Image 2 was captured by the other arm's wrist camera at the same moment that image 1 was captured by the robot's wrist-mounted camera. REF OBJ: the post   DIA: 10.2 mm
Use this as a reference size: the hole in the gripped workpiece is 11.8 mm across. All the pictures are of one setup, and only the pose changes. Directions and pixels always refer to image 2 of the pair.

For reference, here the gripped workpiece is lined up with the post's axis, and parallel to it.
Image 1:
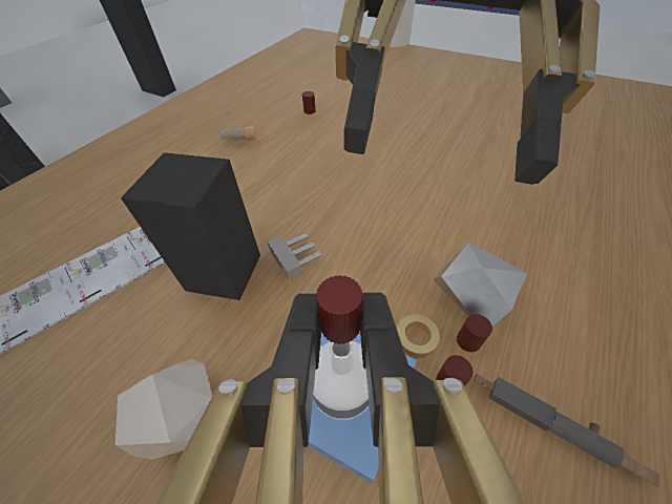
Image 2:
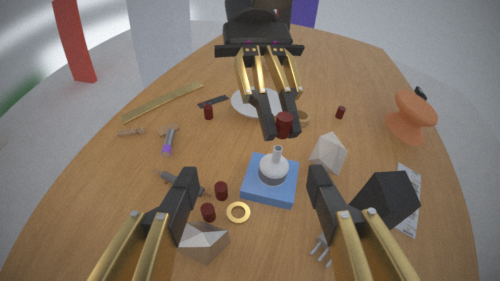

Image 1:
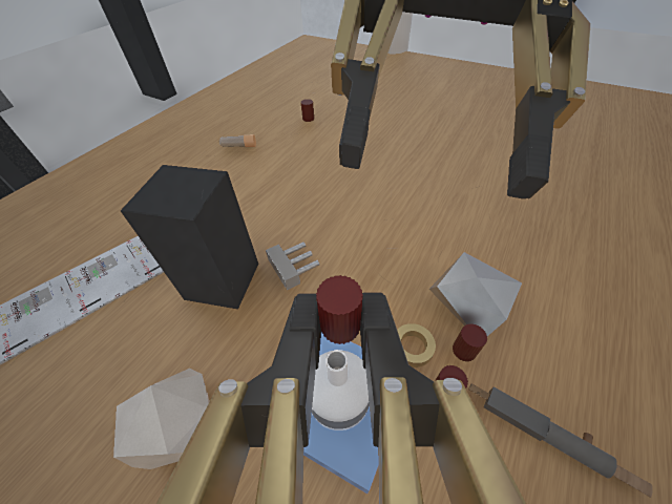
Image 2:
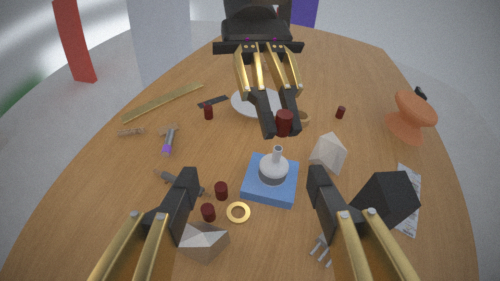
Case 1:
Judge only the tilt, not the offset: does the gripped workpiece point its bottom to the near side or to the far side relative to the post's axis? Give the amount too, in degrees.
0°

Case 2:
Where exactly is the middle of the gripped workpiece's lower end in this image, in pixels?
(281, 132)
